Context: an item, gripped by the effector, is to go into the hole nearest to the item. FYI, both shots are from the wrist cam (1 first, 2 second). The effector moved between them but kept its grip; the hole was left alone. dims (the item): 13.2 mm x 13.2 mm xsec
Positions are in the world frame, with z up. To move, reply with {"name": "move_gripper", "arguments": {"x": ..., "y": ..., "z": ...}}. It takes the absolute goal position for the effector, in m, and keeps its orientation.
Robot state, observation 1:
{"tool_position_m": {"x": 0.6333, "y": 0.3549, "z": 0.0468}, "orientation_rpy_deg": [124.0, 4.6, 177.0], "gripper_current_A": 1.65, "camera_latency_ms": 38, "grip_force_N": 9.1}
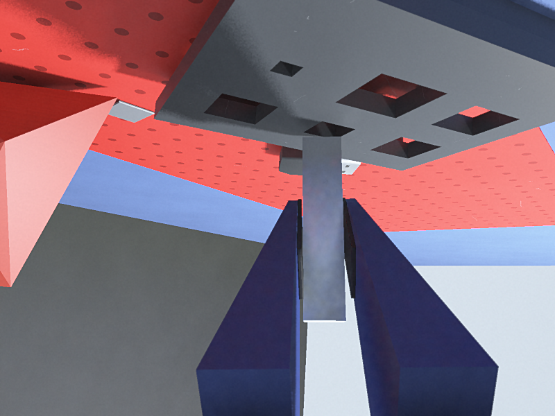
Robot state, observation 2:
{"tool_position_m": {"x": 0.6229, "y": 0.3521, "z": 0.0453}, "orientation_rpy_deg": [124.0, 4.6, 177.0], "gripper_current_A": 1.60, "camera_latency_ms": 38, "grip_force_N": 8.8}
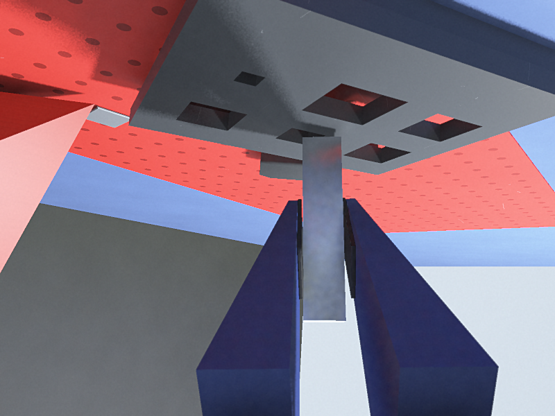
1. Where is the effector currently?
{"x": 0.6229, "y": 0.3521, "z": 0.0453}

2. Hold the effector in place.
{"name": "move_gripper", "arguments": {"x": 0.6229, "y": 0.3521, "z": 0.0453}}

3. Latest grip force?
8.8 N

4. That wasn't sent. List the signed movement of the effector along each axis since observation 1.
{"x": -0.0104, "y": -0.0028, "z": -0.0015}
